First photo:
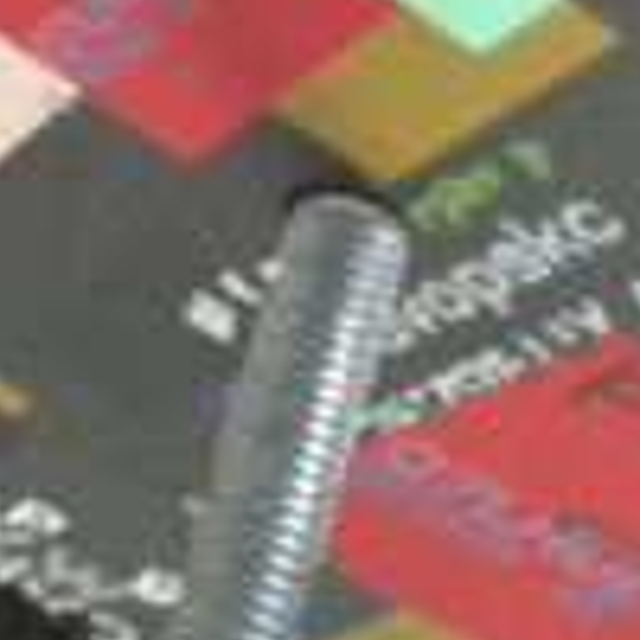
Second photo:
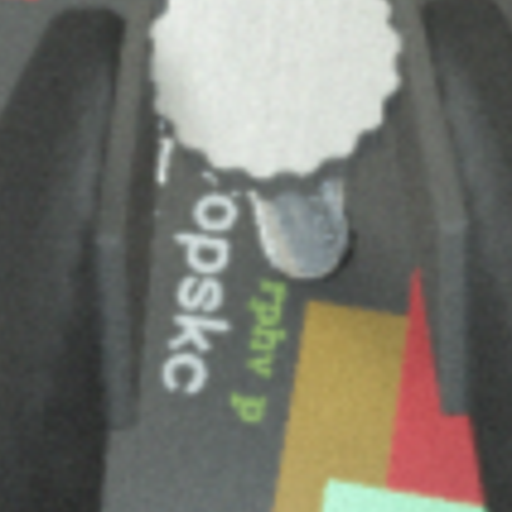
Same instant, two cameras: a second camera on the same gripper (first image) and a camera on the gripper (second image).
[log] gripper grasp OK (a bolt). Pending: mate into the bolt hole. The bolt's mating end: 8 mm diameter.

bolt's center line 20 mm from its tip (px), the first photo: (273, 488)
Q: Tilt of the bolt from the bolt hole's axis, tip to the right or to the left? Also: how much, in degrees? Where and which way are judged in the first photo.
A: 3° left
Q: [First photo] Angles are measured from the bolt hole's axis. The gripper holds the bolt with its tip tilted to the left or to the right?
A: The tip is tilted to the left.
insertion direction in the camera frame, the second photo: [0.01, 0.52, 0.85]
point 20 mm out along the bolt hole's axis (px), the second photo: (309, 165)
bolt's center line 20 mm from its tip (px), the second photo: (293, 170)
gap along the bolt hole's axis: 0 mm
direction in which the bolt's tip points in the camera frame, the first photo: [0.27, -0.84, 0.46]
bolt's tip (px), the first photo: (350, 228)
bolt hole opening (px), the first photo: (345, 224)
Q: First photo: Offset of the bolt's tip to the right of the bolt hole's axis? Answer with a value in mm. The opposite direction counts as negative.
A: 0
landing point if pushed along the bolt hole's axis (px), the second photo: (305, 241)
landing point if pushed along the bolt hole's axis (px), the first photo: (352, 224)
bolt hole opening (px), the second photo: (308, 237)
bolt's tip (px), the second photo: (305, 240)
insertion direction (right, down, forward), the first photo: [0.32, -0.82, 0.47]
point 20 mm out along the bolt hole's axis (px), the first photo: (251, 476)
